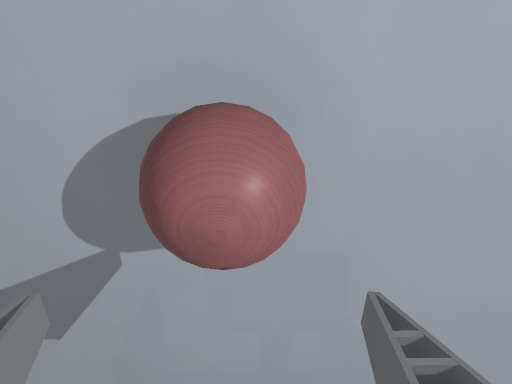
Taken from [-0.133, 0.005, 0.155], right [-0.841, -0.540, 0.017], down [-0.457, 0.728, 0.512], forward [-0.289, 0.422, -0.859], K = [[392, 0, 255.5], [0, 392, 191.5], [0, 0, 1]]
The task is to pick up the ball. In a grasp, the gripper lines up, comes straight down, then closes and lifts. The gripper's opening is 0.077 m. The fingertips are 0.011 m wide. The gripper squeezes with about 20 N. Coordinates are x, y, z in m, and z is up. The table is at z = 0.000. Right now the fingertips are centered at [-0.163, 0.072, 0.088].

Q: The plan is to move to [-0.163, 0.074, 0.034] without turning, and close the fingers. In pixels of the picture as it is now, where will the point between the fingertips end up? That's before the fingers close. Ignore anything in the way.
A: [218, 195]

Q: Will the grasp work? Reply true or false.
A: true

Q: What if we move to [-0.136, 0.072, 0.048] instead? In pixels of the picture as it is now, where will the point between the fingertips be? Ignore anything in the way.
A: [141, 177]

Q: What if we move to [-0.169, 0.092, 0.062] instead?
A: [201, 289]

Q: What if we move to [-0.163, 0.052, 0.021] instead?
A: [249, 135]

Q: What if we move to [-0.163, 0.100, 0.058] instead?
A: [174, 289]

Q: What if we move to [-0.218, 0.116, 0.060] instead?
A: [281, 372]
